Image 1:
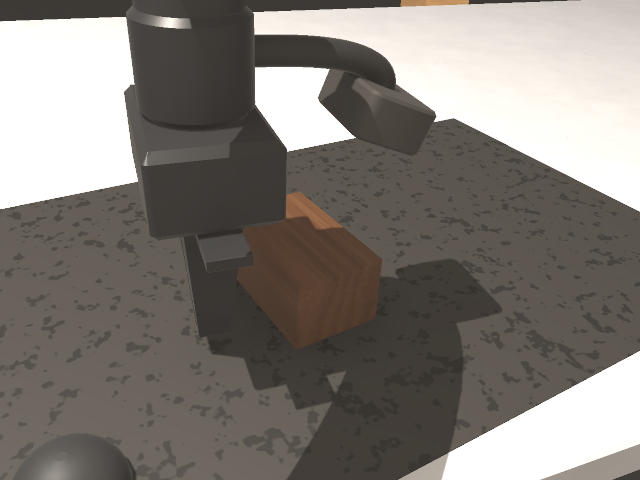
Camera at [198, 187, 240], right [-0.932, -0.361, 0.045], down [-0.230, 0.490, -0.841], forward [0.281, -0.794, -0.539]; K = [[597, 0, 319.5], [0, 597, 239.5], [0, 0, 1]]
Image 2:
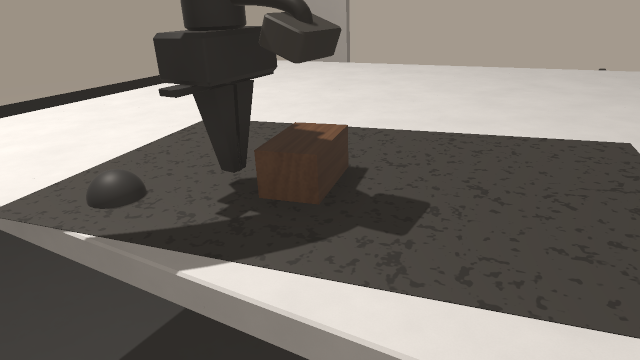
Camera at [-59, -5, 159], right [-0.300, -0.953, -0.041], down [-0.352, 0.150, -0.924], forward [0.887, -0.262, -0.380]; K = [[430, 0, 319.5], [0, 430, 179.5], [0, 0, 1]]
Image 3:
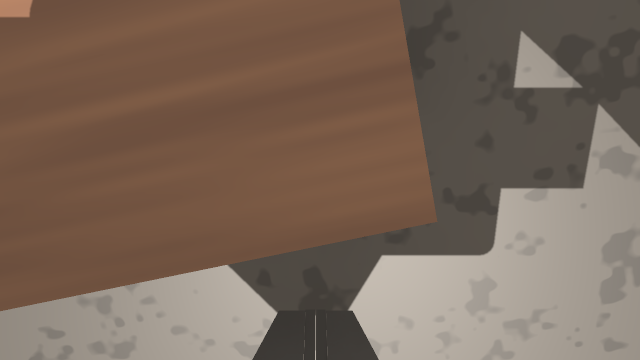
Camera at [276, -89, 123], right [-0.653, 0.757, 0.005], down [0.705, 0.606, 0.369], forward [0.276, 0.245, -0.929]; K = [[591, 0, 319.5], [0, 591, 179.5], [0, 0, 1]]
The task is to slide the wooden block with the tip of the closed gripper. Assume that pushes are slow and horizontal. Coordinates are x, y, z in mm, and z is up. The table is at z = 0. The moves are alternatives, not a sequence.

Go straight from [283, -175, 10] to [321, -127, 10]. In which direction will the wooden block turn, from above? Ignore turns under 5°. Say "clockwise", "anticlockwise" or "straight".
anticlockwise

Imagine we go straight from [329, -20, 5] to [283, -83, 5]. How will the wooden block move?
It slides, and turns counterclockwise by about 40° (seen from above).

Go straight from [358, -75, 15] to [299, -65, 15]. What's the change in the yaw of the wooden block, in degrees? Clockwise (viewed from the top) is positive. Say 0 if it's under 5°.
-15

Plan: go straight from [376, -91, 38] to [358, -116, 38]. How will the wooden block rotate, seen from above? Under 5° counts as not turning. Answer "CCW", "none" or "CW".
CW

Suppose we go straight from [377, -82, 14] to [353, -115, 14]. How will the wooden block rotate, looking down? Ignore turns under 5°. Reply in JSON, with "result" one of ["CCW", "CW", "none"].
{"result": "CW"}

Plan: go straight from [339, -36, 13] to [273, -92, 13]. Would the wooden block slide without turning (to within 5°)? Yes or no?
No

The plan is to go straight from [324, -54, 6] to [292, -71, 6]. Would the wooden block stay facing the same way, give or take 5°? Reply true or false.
false
